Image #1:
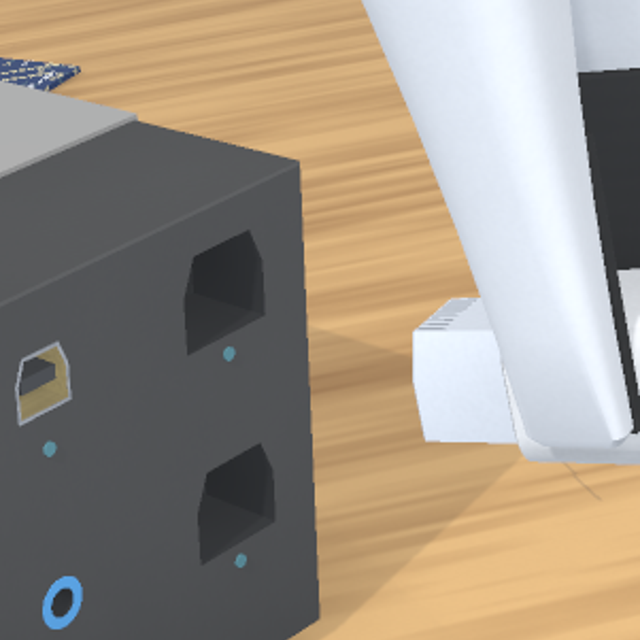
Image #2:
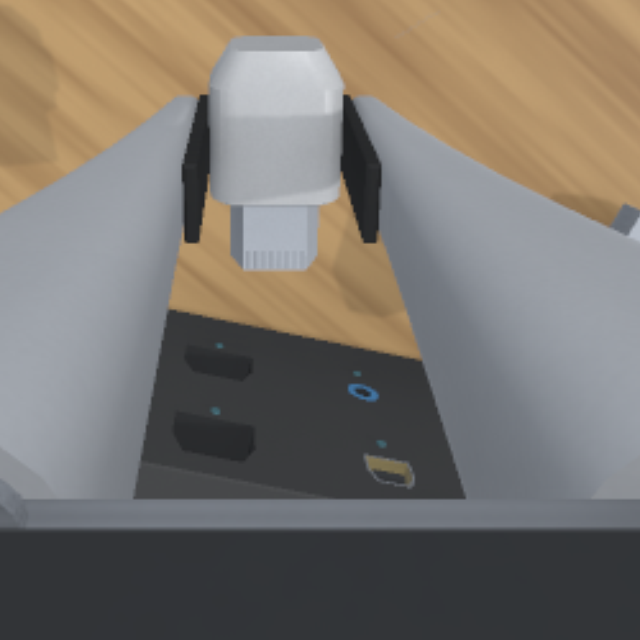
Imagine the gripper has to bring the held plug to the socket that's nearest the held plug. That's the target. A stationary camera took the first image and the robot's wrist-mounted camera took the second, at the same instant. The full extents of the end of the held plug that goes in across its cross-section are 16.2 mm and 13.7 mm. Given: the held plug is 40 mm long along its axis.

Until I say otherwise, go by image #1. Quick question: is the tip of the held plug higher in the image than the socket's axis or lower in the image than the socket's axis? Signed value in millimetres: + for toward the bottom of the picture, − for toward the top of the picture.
1.2
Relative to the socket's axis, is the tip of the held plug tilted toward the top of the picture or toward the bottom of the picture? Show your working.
Tip at [440, 365]
10 mm back along its center line: [515, 365]
If it were straight, that would be at [508, 386]
The difference has a component of 21.9 px toward the top of the picture
At about 8.13 px/mm, that's 21.9 / 8.13 = 2.7 mm
Its rear end leans asin(2.7 / 10) = 16° that way, so its tip points toward the bottom of the picture
Final answer: down
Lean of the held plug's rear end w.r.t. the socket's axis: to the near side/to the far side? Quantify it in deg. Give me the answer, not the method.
5° to the far side
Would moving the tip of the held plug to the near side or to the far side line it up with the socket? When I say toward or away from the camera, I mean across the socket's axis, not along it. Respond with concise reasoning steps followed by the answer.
Image #1: tip at [440, 365], socket at [224, 289]
Image #2: tip at [273, 253], socket at [214, 436]
Let g be the gap along the axis, d the offset away from image #1's camera, and s the offset downward in image #1
s ≈ 1.2 mm
In image #1 it looks 28.6 mm out along the axis: 0.79 g + 0.62 d = 28.6
In image #2 it looks 3.2 mm across the axis (right is positive): -0.9 d + 0.44 s = 3.2
Solving: g = 38.5 mm, d = -3.0 mm
Final answer: far side
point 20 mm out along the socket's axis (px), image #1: [339, 324]
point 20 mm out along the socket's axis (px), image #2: [235, 341]
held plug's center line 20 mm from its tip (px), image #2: [274, 153]
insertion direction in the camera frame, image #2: [-0.22, 0.97, 0.13]
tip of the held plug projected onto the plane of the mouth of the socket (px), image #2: [230, 441]
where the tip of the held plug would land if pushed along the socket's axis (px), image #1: [208, 294]
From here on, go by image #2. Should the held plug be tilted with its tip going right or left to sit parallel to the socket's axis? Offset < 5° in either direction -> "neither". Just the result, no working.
left
